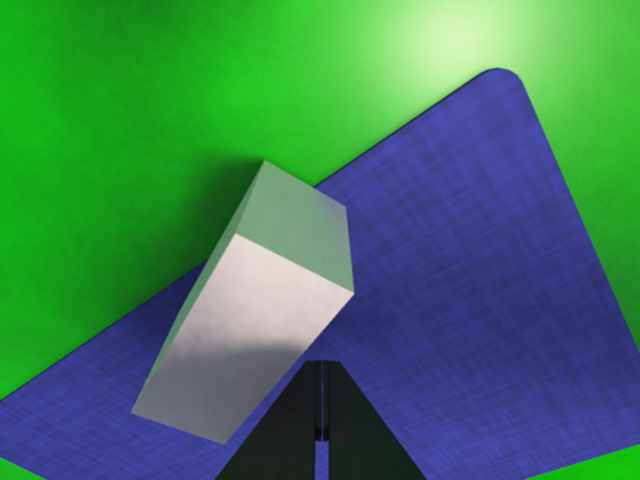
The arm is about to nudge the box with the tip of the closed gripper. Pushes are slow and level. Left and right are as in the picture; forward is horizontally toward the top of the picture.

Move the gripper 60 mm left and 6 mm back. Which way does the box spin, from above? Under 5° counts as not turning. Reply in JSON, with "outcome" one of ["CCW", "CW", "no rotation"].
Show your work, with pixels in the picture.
The push goes from [322, 366] to [160, 375].
In the picture, it goes mostly left.
The center of mass is at [244, 303]. Projected to the push's height, it's at [239, 319].
The push's line passes below the center of mass.
Pushing left, below the center of mass, turns it clockwise.
Answer: {"outcome": "CW"}

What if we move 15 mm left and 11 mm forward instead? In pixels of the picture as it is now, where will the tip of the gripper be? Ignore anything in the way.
[279, 343]

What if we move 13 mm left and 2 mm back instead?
[286, 369]
